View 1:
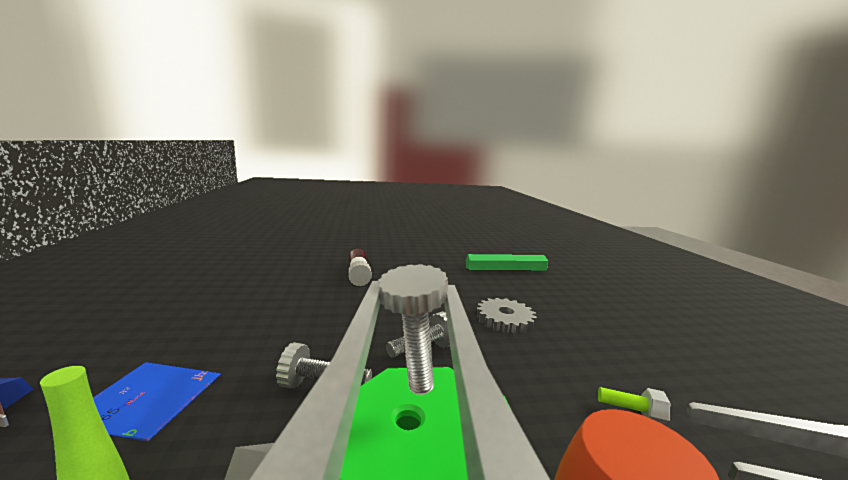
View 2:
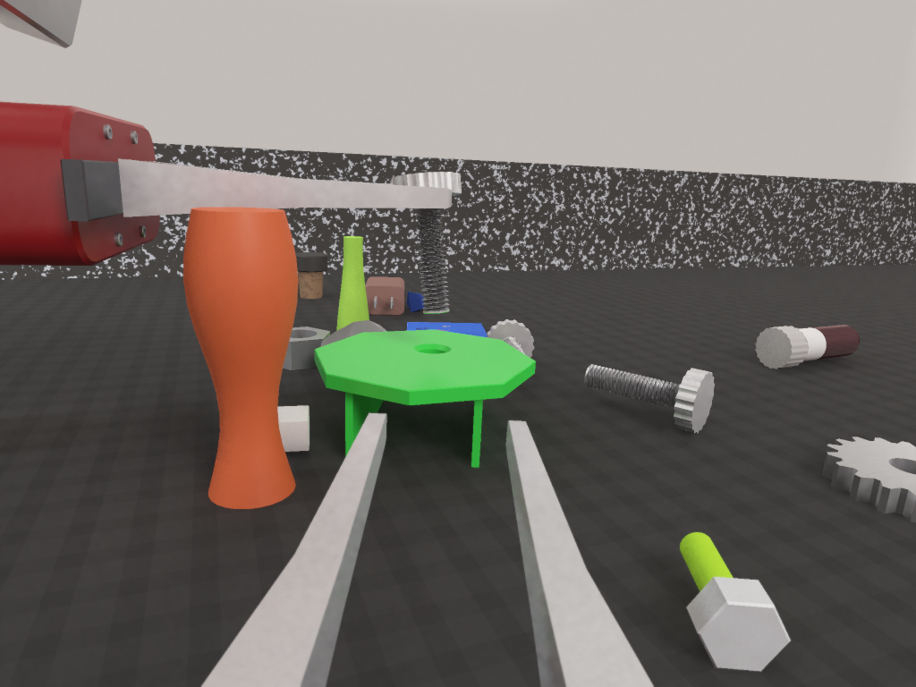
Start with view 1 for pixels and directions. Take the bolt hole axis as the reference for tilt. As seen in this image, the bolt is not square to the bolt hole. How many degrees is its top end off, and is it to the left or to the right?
7 degrees, to the left

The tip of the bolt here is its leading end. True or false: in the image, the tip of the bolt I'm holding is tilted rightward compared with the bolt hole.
True

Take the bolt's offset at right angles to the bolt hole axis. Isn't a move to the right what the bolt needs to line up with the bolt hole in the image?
No

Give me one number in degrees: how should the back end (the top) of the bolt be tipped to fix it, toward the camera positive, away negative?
-5°

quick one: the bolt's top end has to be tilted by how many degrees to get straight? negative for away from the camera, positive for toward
-5°

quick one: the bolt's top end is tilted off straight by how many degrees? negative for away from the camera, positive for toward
+5°
